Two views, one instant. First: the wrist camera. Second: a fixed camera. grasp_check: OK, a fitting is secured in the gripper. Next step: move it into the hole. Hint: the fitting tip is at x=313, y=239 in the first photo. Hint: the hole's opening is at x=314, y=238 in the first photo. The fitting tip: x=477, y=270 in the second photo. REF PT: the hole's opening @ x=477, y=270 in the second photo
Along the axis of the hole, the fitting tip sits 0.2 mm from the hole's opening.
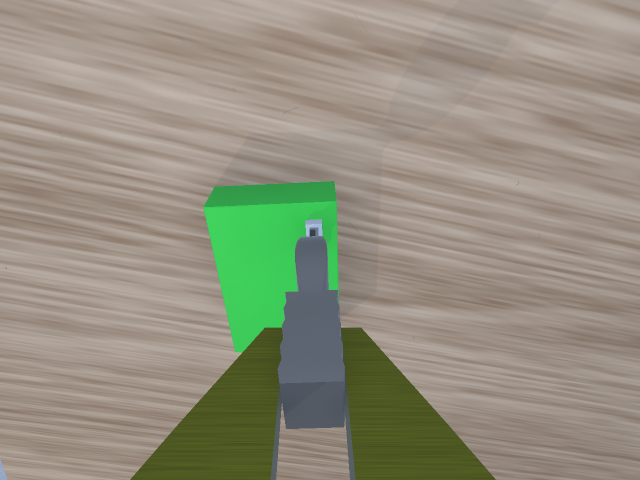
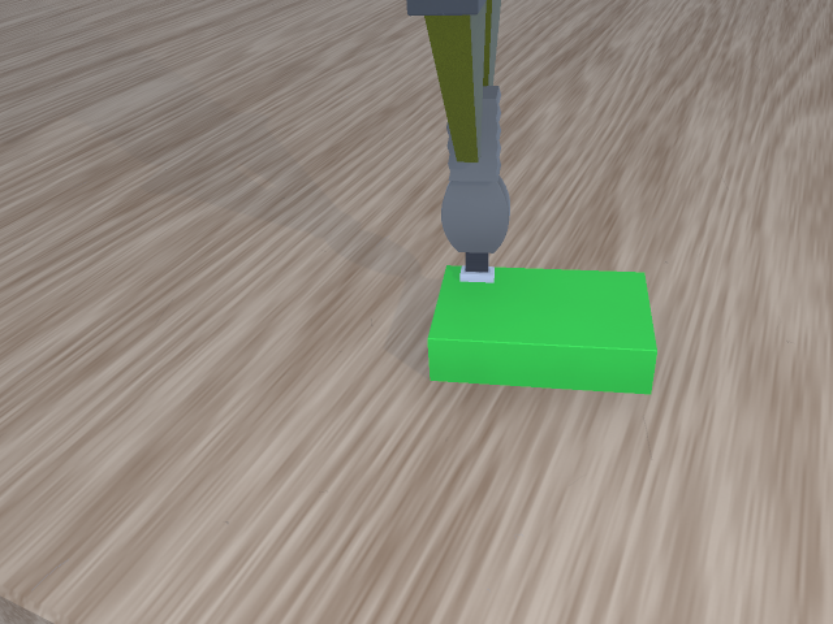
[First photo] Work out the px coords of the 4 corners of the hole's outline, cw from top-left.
x=309, y=227, x=318, y=227, x=319, y=249, x=310, y=250
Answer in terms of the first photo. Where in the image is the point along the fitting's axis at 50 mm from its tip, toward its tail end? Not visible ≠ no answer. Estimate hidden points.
x=313, y=345
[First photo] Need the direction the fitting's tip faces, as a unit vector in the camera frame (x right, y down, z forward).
[0.00, -0.51, 0.86]
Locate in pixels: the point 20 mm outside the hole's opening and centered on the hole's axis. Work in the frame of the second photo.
x=476, y=222
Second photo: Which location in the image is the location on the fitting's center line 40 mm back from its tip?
x=475, y=170
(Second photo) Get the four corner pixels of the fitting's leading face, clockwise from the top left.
x=466, y=269, x=488, y=269, x=487, y=272, x=466, y=271
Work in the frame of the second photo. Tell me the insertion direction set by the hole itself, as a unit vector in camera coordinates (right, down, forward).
[0.06, 0.83, 0.55]
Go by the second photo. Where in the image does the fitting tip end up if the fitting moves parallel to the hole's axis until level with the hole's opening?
x=477, y=271
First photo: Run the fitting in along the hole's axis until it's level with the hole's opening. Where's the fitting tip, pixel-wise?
x=313, y=238
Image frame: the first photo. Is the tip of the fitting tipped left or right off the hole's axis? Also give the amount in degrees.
0 deg
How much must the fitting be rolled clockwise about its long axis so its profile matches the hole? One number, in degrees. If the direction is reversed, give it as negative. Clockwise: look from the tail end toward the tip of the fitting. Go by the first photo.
0
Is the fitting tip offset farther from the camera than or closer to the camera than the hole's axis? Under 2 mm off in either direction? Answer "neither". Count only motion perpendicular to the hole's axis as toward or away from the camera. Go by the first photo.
neither
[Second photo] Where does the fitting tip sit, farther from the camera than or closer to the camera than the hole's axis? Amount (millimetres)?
closer, 0.5 mm
